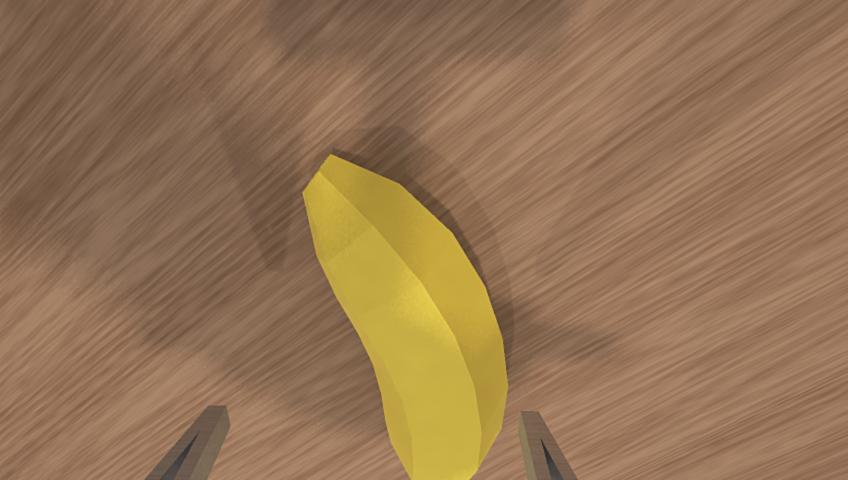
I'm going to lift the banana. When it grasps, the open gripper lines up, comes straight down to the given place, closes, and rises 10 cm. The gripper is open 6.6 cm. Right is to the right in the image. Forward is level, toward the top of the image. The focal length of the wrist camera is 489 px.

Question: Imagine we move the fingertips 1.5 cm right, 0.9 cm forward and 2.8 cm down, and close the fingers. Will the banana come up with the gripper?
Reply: Yes

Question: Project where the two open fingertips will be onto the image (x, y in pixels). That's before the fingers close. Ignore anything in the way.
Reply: [315, 312] and [560, 317]

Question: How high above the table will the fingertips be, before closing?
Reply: 0.8 cm

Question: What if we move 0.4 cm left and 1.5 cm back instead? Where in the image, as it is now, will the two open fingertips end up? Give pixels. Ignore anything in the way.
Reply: [224, 461] and [498, 466]

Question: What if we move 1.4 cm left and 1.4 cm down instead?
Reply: [194, 372] and [454, 376]

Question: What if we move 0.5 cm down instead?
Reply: [236, 399] and [515, 404]

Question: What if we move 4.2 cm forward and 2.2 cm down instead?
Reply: [229, 207] and [519, 213]

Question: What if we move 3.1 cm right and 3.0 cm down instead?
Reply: [378, 334] and [612, 339]

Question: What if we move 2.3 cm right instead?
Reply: [328, 416] and [619, 421]
